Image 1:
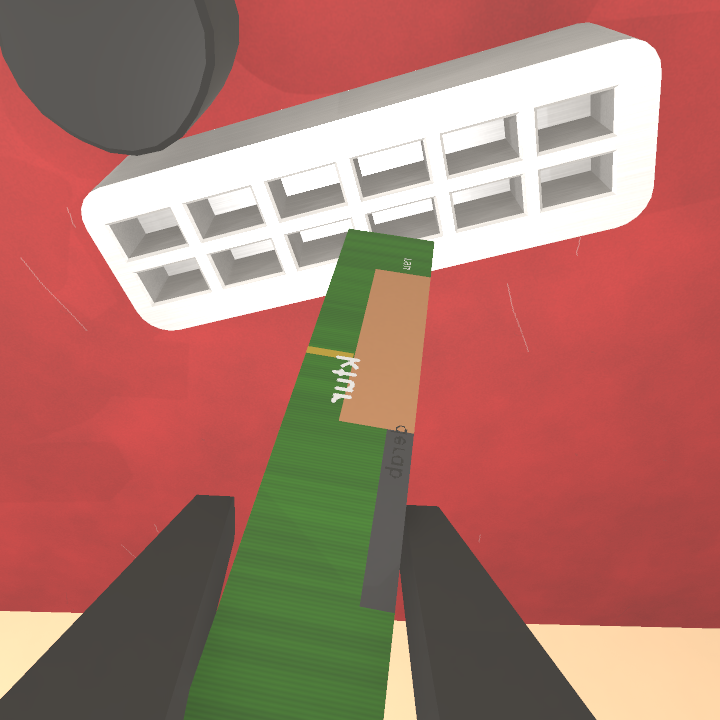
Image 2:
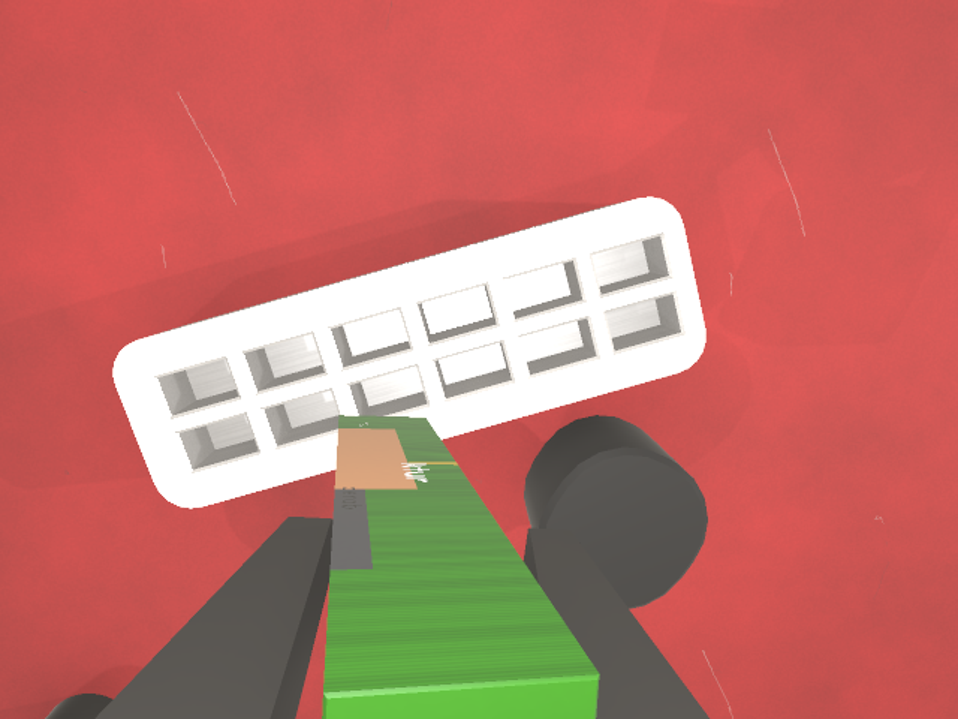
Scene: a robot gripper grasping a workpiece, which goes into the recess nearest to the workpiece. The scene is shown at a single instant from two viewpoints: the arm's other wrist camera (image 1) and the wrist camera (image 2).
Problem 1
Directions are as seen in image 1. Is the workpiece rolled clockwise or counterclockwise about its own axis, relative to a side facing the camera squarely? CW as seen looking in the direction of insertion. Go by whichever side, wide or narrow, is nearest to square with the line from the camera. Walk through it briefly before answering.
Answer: Across its tip, its midline runs from x=347, y=247 to x=430, y=260
Square to the camera, that would run from x=347, y=245 to x=430, y=263
So it's rolled about 4° counterclockwise
Final answer: Counterclockwise
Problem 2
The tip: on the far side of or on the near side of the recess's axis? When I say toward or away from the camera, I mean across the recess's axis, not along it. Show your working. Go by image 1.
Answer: Image 1: tip at x=388, y=254, recess at x=392, y=170
Image 2: tip at x=381, y=438, recess at x=388, y=395
Let g be the gap along the axis, d the offset away from image 1's camera, and s the offset to the right in image 1
s ≈ -3.2 mm
In image 1 it looks 15.1 mm out along the axis: 0.32 g + 0.95 d + 0.03 s = 15.1
In image 2 it looks 8.2 mm out along the axis: 0.25 g - 0.81 d + 0.52 s = 8.2
Solving: g = 43.6 mm, d = 1.3 mm
Final answer: Far side
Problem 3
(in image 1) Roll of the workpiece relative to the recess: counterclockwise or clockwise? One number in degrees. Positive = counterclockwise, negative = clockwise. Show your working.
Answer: Across its tip, its midline runs from x=347, y=247 to x=430, y=260
Matched to the recess, that would run from x=348, y=260 to x=430, y=247
So it's rolled about 20° clockwise
Final answer: -20
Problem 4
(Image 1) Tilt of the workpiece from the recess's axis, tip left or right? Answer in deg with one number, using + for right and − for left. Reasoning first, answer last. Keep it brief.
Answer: Tip at x=388, y=254
50 mm back along its center line: x=344, y=457
If it were straight, that would be at x=408, y=439
The difference has a component of 68.0 px left
At about 7.87 px/mm, that's 68.0 / 7.87 = 8.6 mm
Its tail end leans asin(8.6 / 50) = 10° that way, so its tip points right
Final answer: 10
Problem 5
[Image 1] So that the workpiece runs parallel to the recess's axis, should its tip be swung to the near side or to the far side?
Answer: Far side
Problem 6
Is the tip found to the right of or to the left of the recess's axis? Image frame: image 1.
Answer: Left
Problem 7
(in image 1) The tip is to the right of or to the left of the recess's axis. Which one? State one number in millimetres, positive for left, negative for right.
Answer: 3.2
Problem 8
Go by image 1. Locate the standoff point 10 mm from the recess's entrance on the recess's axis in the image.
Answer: x=394, y=184
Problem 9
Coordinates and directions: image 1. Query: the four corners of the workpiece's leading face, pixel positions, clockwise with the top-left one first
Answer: x=348, y=227, x=434, y=240, x=427, y=279, x=346, y=266
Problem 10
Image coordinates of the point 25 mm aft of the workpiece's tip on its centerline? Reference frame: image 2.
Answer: x=390, y=473
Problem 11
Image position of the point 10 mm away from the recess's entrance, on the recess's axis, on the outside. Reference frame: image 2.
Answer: x=384, y=405
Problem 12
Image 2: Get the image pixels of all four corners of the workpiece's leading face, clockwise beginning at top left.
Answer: x=338, y=414, x=425, y=416, x=423, y=461, x=336, y=460
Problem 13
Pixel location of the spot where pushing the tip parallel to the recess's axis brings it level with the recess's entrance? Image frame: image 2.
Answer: x=399, y=388
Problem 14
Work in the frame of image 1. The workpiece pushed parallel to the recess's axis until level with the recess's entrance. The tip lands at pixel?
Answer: x=380, y=178
